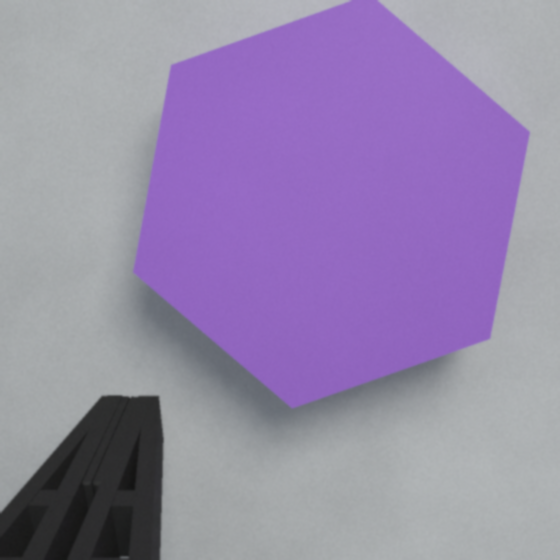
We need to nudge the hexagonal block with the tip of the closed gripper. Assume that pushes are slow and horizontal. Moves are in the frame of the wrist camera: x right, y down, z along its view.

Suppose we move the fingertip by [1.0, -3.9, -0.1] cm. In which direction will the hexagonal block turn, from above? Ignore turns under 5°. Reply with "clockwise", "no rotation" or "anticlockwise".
clockwise

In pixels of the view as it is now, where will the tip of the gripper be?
[181, 235]

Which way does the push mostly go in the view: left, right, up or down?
up

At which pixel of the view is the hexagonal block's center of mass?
[327, 206]

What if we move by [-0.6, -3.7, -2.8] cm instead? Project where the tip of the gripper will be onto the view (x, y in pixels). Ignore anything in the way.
[47, 232]

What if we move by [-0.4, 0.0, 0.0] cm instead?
[116, 417]

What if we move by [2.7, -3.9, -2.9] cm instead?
[250, 222]

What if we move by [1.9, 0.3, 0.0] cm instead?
[224, 429]

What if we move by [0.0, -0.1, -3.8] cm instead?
[55, 483]

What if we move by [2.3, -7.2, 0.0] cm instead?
[240, 81]
